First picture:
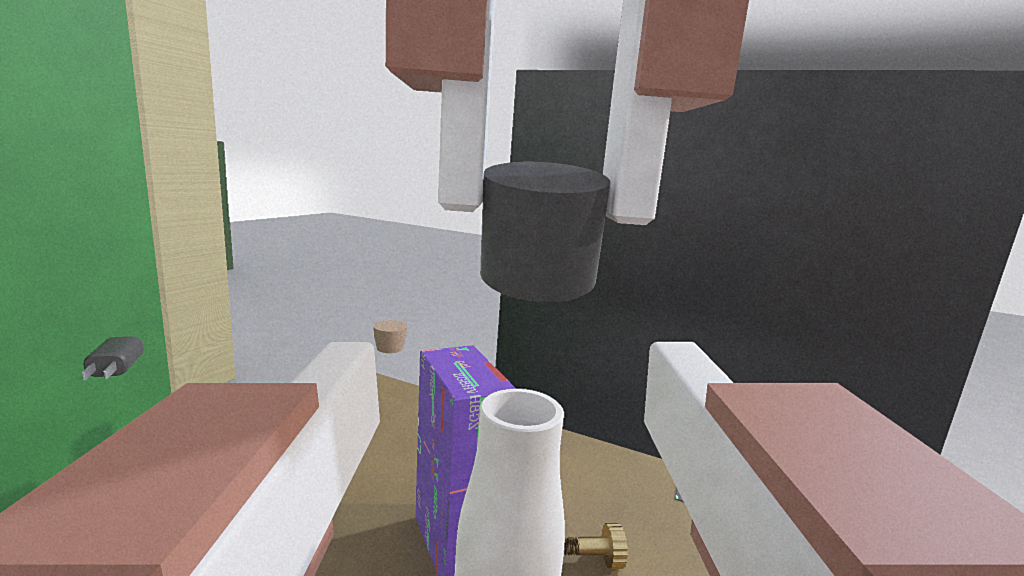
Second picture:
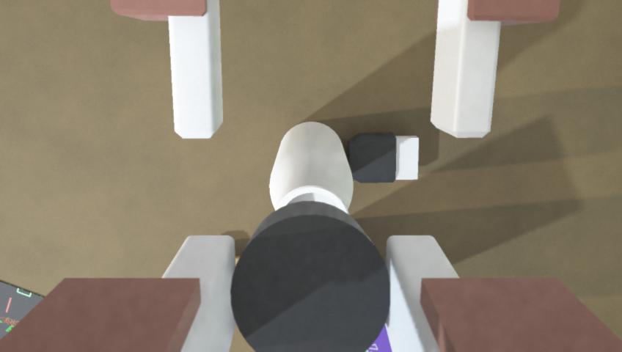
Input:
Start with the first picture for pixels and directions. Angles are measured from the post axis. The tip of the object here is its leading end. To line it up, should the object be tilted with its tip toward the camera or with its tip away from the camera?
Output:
Tilt it 11.3° with its tip toward the camera.
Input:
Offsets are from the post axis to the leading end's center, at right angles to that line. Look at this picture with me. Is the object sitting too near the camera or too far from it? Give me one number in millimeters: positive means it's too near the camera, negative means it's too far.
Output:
+4 mm
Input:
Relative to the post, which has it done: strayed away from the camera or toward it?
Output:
toward
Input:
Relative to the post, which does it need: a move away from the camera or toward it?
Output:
away
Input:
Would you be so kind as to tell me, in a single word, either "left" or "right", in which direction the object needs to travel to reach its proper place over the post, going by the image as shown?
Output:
left
